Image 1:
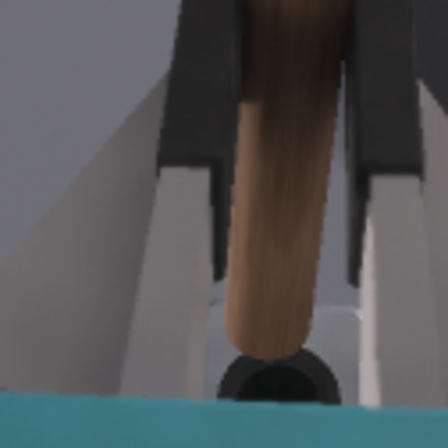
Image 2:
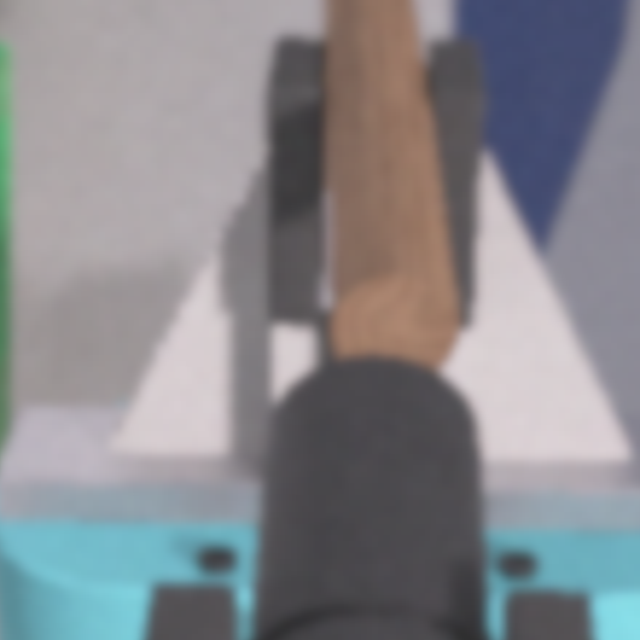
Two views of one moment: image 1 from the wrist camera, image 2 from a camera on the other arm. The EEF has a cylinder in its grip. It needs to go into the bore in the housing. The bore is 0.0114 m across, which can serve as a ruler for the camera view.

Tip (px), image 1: (267, 320)
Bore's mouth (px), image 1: (278, 397)
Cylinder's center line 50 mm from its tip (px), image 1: (296, 12)
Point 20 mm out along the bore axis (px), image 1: (282, 298)
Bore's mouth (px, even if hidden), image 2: (373, 441)
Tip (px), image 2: (396, 331)
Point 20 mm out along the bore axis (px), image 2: (375, 302)
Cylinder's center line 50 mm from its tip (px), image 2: (375, 83)
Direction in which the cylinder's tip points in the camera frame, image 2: [0.03, 0.57, -0.82]
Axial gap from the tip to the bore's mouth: 17 mm
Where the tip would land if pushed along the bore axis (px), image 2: (395, 453)
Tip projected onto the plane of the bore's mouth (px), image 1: (265, 405)
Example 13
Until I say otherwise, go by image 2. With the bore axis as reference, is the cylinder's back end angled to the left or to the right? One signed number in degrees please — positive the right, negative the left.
-3
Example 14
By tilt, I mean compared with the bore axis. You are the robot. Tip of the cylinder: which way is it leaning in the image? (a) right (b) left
a
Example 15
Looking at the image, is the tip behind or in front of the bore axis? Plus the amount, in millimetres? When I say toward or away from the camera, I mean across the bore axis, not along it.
Behind, 1 mm
